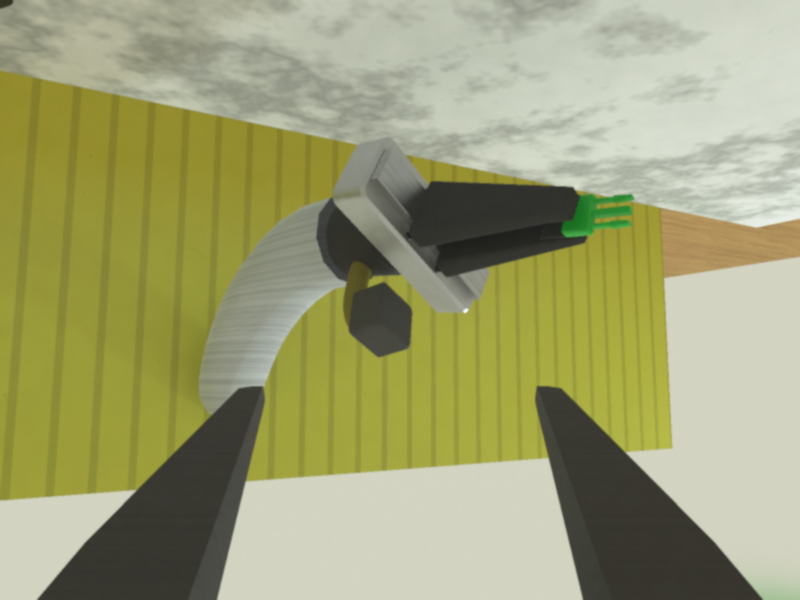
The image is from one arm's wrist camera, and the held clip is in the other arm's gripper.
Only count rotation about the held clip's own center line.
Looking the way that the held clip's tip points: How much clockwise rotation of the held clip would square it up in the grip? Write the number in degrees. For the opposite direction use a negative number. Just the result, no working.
-16

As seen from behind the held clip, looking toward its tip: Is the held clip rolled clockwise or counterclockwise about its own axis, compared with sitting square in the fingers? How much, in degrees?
16° clockwise

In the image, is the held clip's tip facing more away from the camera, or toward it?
toward

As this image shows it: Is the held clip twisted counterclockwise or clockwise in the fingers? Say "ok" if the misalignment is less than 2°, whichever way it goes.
counterclockwise

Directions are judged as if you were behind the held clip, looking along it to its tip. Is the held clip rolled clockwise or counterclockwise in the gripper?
clockwise
